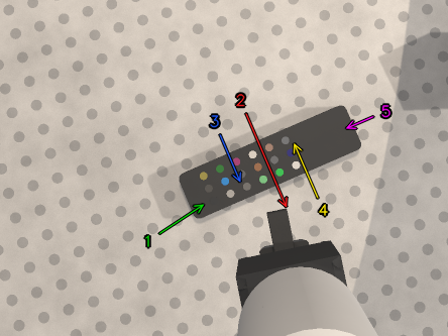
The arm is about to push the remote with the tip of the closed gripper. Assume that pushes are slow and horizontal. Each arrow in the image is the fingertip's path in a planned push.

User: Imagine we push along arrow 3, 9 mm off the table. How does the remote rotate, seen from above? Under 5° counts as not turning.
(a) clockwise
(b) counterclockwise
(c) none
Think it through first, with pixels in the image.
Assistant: The push goes from (220, 134) to (239, 181).
In the image, it goes mostly down.
The center of mass is at (270, 161).
The push's line passes left of the center of mass.
Pushing down, left of the center of mass, turns it counterclockwise.
Answer: b
